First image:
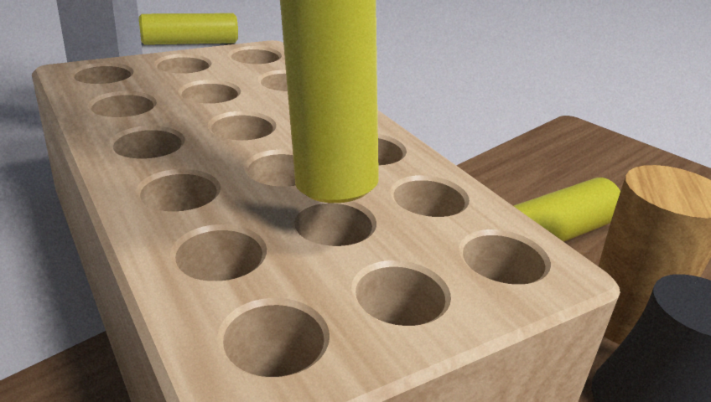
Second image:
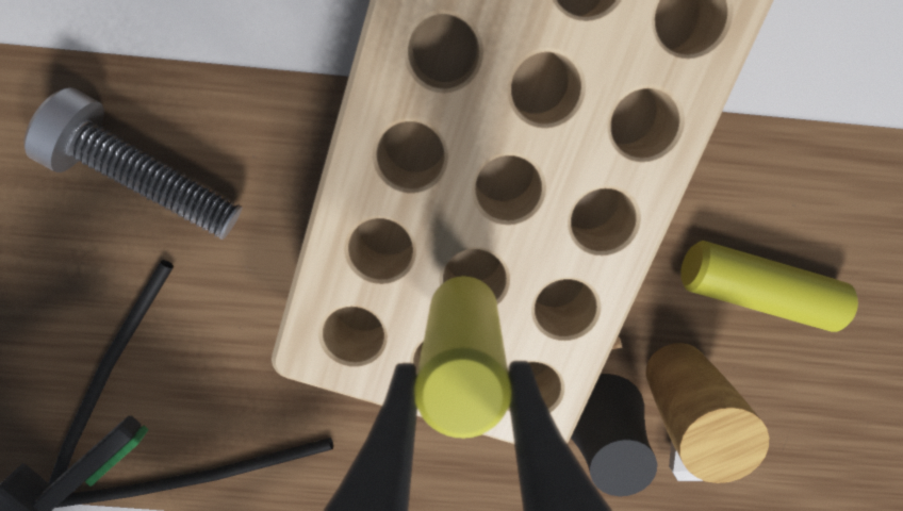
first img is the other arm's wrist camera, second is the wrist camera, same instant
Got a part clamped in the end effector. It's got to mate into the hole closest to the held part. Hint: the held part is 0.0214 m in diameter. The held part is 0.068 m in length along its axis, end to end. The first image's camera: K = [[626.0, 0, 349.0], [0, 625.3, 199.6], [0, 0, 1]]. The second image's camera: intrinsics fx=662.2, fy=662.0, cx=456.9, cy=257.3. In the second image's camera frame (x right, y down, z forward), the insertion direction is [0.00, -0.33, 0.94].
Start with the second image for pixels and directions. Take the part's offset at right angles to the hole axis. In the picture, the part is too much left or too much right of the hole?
Too much left

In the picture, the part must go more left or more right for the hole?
More right

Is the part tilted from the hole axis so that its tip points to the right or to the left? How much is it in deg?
Right, 1°

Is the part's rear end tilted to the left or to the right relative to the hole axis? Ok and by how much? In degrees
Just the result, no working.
Left, 1°

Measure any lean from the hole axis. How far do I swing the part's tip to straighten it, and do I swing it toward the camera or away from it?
7°, toward the camera

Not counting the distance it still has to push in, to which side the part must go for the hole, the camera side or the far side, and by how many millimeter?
To the camera side, 3 mm.

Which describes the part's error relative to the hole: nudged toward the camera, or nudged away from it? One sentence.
It's nudged away from the camera.
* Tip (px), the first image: (337, 187)
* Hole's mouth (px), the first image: (333, 220)
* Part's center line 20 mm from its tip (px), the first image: (333, 113)
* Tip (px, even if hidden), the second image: (463, 307)
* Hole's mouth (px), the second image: (474, 280)
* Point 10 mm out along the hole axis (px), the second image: (475, 291)
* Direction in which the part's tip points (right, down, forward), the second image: [0.01, -0.22, 0.98]
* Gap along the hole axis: 14 mm
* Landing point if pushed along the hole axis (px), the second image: (463, 290)
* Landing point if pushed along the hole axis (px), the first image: (334, 231)

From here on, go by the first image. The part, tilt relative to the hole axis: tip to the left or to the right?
Right

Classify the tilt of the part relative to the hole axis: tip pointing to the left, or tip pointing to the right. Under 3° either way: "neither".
Right
